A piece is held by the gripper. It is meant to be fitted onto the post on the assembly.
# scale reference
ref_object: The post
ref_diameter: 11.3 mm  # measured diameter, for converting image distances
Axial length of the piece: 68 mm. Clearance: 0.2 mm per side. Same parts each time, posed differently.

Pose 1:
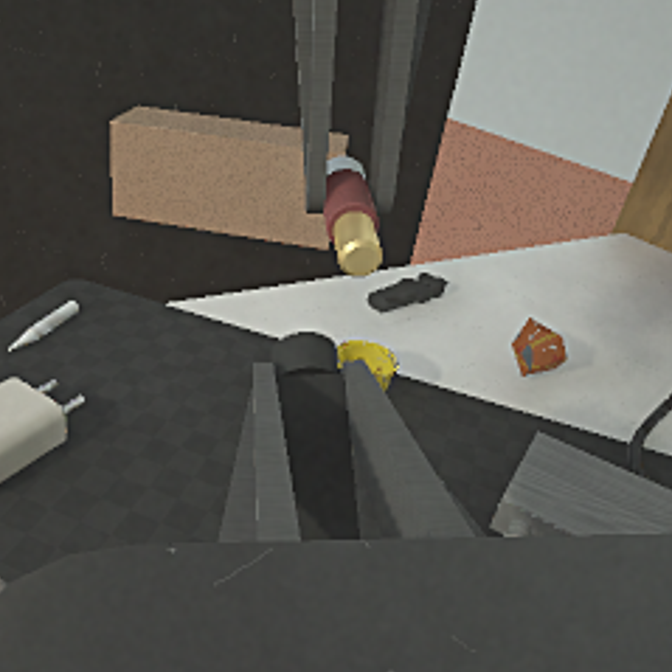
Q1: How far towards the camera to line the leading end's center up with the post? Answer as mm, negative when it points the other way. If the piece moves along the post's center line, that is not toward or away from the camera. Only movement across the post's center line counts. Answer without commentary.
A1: 18.2
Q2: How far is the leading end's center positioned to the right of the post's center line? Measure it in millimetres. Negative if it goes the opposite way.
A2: -18.5

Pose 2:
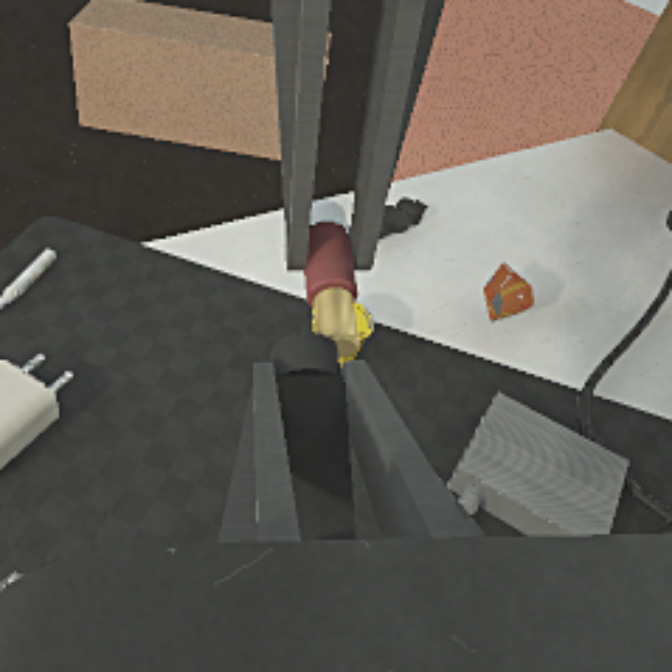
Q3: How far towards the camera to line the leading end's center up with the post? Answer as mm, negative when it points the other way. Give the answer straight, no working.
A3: -3.8
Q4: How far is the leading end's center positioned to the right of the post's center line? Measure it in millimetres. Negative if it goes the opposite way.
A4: -9.3

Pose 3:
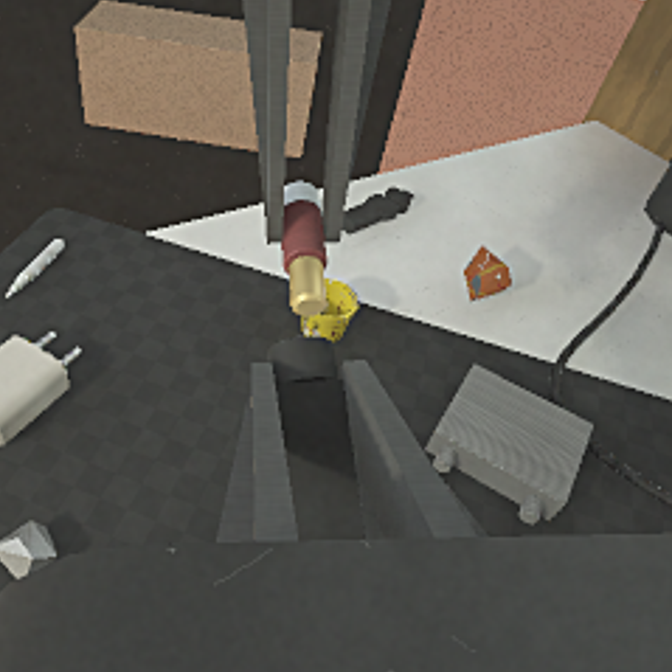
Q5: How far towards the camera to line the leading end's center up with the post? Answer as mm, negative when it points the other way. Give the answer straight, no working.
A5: -18.5
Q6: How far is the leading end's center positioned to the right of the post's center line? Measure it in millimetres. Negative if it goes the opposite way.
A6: -3.9

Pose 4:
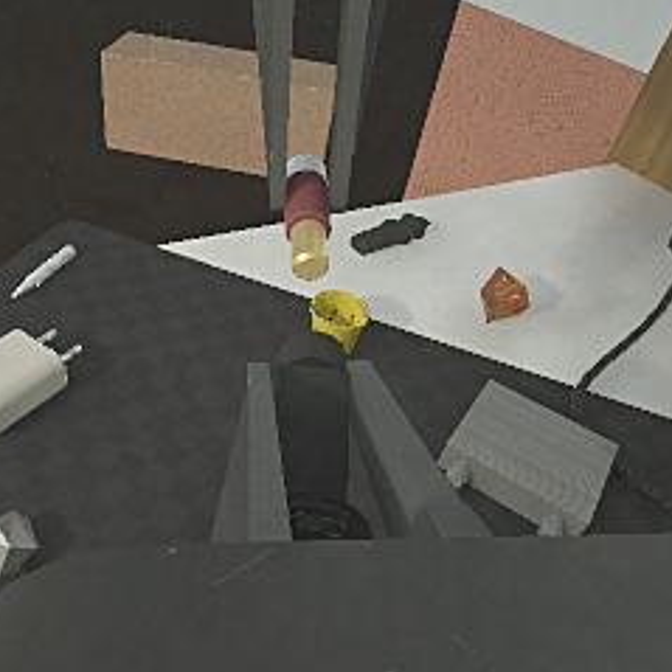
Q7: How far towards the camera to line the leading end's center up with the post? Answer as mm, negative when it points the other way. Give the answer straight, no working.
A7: 3.8
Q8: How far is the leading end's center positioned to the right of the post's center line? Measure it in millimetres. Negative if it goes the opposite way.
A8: -0.7

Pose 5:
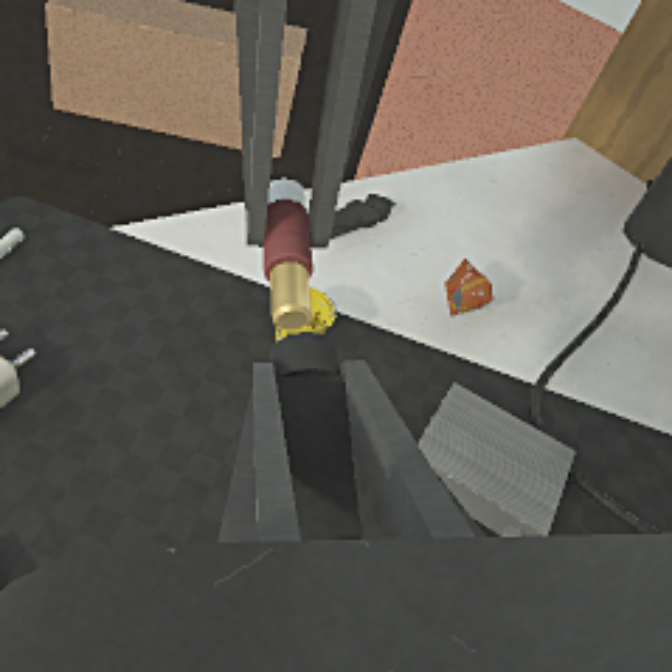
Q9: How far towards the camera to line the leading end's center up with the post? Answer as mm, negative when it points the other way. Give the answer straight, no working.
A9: -1.0
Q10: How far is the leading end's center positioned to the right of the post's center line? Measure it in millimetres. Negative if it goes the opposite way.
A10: 2.2

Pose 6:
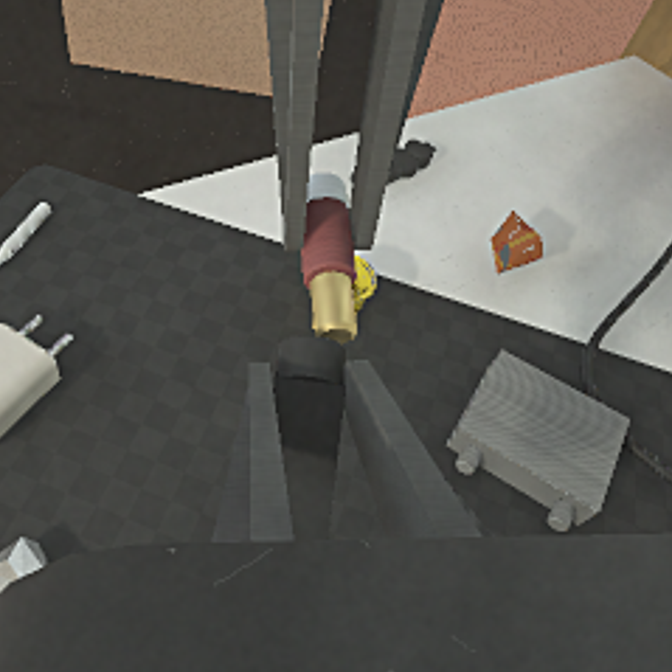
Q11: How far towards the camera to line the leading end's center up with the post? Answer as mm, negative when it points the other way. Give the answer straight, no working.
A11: 0.3
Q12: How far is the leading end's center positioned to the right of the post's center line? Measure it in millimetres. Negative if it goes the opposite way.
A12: -6.4

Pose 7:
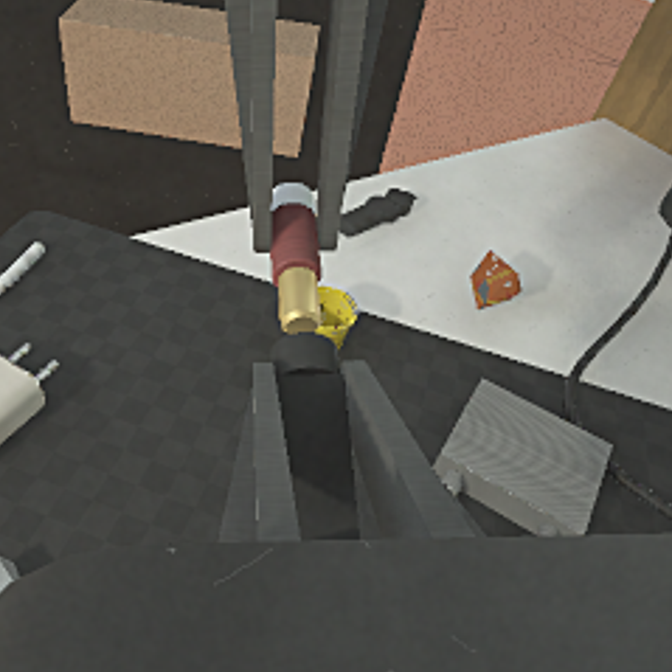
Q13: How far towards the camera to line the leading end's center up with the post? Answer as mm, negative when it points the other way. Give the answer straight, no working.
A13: 0.0
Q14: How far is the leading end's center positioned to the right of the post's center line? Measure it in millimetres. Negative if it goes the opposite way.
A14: 0.0

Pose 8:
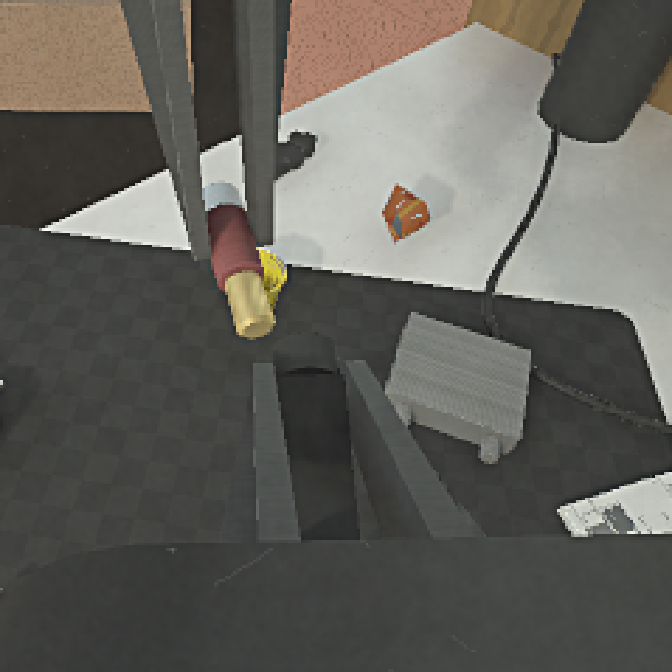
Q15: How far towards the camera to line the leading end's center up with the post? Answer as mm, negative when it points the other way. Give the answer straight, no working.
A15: -5.9
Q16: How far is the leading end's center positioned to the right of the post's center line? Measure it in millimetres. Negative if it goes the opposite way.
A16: 10.4
